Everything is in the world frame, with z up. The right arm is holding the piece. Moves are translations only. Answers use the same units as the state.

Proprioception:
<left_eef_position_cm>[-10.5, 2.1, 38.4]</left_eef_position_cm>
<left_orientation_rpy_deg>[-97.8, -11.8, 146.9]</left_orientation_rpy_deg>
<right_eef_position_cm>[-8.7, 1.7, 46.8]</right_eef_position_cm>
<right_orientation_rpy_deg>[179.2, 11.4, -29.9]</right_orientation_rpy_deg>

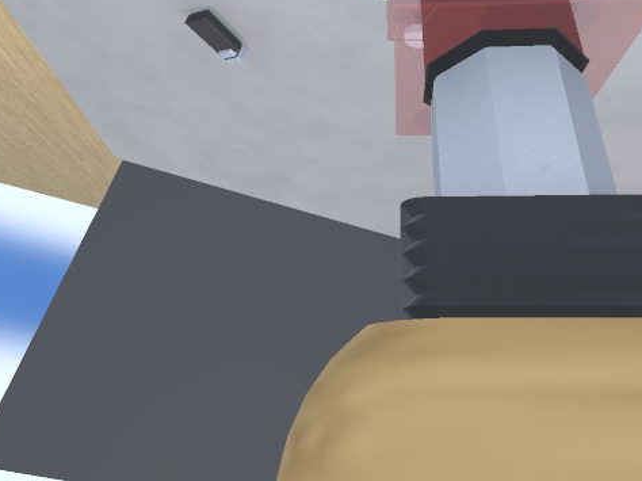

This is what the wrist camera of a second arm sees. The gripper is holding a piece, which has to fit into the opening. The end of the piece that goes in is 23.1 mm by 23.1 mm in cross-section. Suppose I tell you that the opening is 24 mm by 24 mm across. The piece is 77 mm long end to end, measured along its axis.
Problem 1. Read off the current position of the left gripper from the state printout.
[-10.5, 2.1, 38.4]
